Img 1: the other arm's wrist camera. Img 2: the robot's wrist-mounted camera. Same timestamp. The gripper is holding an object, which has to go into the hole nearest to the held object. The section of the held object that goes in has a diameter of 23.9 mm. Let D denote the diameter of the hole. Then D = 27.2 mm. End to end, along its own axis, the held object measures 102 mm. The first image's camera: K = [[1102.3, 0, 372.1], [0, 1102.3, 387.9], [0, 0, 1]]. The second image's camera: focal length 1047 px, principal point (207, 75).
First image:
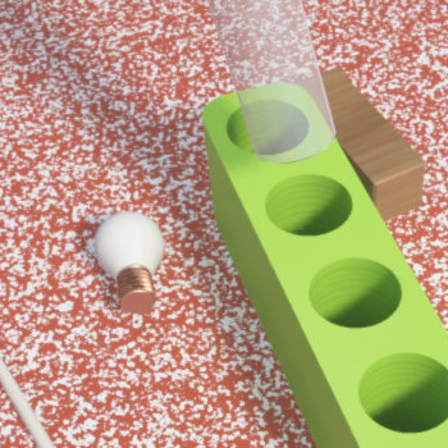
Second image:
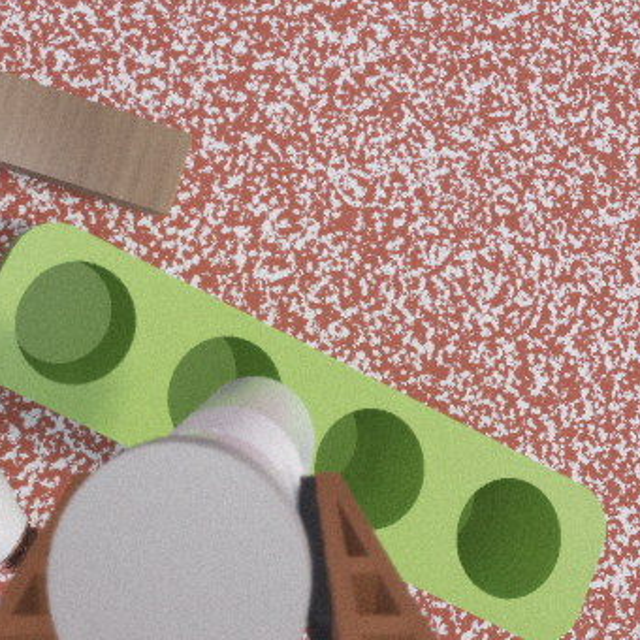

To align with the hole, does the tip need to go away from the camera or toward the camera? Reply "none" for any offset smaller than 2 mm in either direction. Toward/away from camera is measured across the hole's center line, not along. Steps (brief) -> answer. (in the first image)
The first image: tip at (296, 144), hole at (308, 204)
The second image: tip at (255, 436), hole at (226, 396)
Let g be the gap along the axis, d the offset away from the first image's camera, and s the offset to the right in the first image
s ≈ -3.1 mm
In the first image it looks 17.1 mm out along the axis: 0.71 g + 0.7 d = 17.1
In the second image it looks 9.0 mm out along the axis: 0.27 g - 0.93 d + 0.25 s = 9.0
Solving: g = 26.8 mm, d = -2.7 mm
Answer: Away

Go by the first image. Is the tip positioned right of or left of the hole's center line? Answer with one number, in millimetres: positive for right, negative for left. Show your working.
Tip at (296, 144), hole at (308, 204)
Gap along the axis ≈ 26.8 mm
Pushed straight in, it lands at (299, 211)
Its miss has a component of 10.1 px left
Scale that way ≈ 3.24 px/mm
Offset = 10.1 / 3.24 = 3.1 mm
Answer: -3.1

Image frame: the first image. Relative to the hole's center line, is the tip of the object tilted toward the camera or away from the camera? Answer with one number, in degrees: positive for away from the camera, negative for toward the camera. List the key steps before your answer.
If it were straight, the object would be seen about 49° from end-on
It's seen about 64° from end-on
Its rear end leans 64 - 49 = 15° away from the camera, so its tip points toward the camera
Answer: -15

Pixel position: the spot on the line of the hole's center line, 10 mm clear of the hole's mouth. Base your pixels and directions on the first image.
(308, 180)

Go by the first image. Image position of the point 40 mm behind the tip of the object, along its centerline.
(257, 10)

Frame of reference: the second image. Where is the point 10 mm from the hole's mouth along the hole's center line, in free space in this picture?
(236, 403)

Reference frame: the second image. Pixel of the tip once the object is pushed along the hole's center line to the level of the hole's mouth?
(225, 416)

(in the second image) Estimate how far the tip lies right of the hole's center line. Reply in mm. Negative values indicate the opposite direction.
-0.2

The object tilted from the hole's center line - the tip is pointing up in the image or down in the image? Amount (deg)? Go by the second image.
Down, 1°
